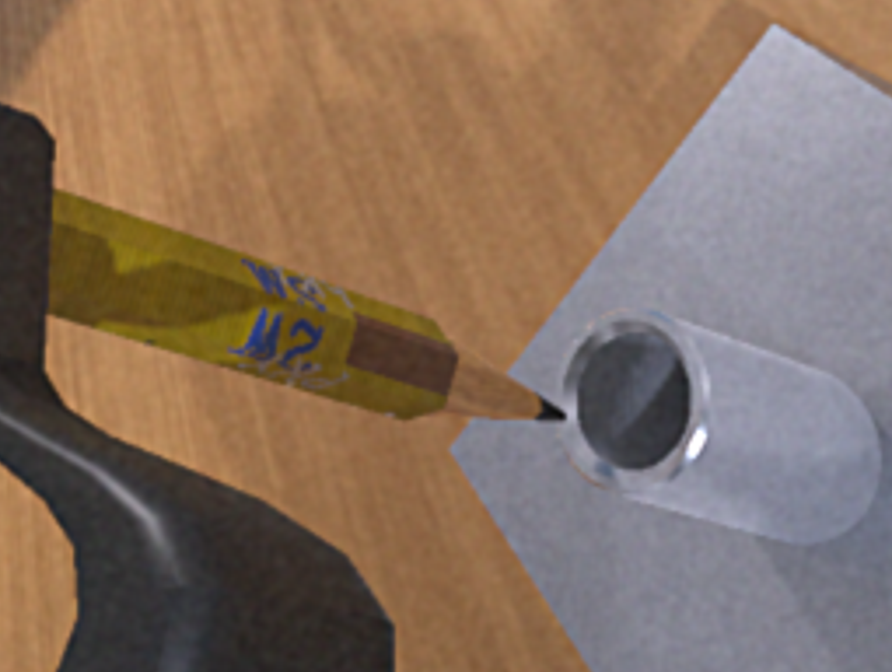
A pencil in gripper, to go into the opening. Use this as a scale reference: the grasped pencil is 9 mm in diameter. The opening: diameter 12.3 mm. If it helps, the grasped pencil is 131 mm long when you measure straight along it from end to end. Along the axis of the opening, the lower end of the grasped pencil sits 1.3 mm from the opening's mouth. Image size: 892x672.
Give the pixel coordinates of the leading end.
[562, 416]
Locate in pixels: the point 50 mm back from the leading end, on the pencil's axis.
[120, 273]
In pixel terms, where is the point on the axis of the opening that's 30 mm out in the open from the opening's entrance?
[364, 314]
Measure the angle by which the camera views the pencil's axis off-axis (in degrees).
40°
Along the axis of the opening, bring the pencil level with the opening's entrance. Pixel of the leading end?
[572, 419]
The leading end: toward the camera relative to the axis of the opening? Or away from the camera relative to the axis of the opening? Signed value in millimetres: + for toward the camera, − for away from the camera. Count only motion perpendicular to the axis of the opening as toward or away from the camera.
-5.0
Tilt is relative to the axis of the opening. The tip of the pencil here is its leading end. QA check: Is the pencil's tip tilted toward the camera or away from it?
The tip is tilted 3° away from the camera.
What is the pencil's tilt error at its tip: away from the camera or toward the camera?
The tip is off by 3° away from the camera.
